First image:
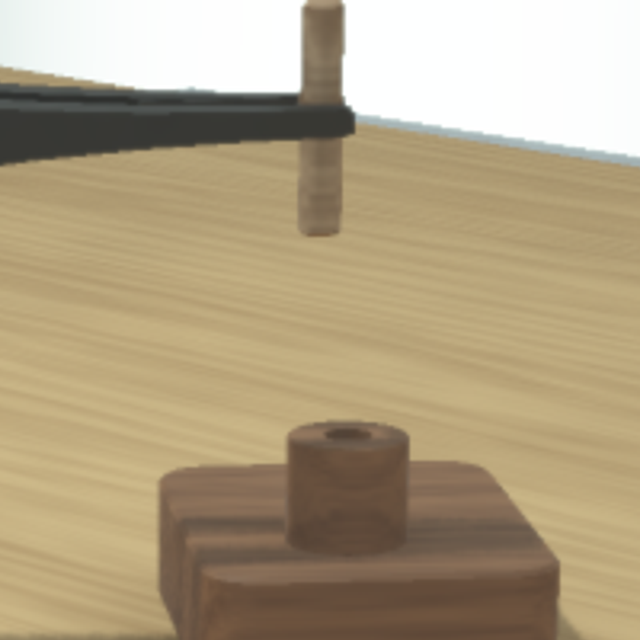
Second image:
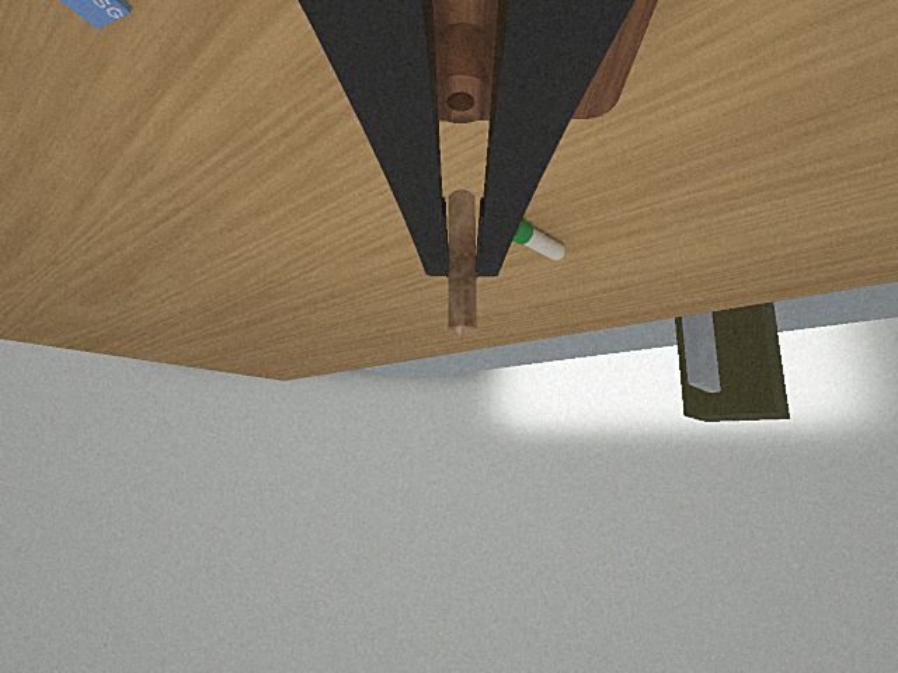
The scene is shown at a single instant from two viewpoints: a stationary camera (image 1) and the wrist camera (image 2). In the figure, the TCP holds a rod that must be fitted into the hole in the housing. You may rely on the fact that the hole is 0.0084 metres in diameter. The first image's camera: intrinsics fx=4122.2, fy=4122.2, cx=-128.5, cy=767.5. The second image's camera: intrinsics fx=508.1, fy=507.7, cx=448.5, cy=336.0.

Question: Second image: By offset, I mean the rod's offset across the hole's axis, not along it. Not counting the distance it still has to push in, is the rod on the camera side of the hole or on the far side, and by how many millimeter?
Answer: On the camera side, 5.5 mm.
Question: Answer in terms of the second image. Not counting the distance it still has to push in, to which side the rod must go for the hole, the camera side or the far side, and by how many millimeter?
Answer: To the far side, 5.5 mm.
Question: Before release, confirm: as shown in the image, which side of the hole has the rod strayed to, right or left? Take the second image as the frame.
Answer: Right
